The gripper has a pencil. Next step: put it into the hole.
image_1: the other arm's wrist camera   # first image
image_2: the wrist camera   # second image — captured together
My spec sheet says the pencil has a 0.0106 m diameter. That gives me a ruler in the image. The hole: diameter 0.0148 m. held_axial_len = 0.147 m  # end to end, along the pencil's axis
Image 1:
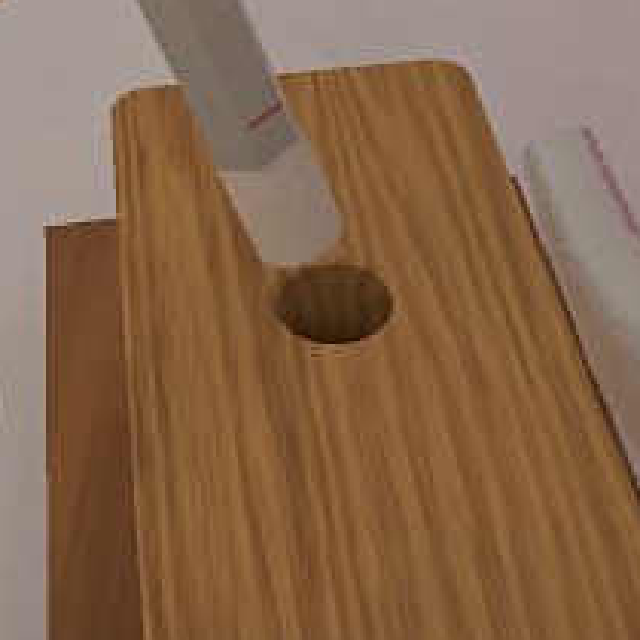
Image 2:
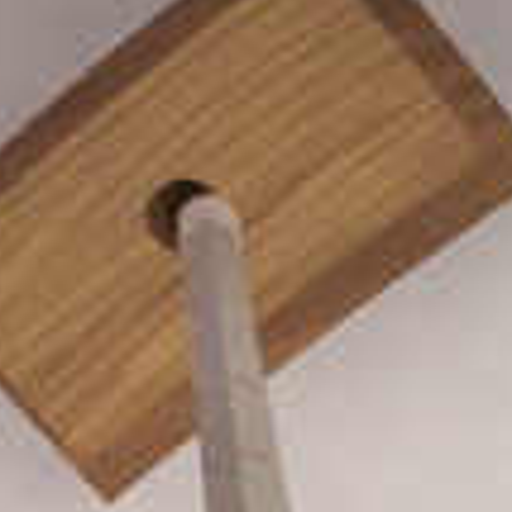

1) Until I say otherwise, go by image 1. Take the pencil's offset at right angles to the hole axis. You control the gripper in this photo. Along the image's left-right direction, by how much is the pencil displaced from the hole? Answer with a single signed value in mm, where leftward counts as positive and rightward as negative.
+3.7 mm

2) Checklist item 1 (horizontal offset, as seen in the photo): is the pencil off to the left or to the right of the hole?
Left

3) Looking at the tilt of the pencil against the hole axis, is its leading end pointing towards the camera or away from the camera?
towards

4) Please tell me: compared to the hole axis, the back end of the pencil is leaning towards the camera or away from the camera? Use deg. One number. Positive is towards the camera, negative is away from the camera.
-3.1

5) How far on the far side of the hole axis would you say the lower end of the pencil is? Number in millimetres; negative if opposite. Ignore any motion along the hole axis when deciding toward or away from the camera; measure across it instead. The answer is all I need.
-4.9

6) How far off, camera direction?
4.9 mm too close to the camera.

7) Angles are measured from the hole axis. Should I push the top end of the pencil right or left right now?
Right
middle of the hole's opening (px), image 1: (334, 298)
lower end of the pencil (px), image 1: (303, 242)
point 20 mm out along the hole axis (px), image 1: (333, 172)
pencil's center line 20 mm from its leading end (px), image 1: (239, 105)
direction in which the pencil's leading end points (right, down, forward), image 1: [0.35, 0.70, 0.62]
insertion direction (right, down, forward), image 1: [0.03, 0.71, 0.71]
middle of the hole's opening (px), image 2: (182, 214)
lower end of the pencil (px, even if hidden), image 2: (207, 219)
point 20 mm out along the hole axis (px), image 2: (170, 218)
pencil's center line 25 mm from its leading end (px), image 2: (214, 268)
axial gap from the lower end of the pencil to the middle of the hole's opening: 13.6 mm
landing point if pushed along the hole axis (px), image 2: (213, 216)
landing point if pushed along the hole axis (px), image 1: (305, 325)
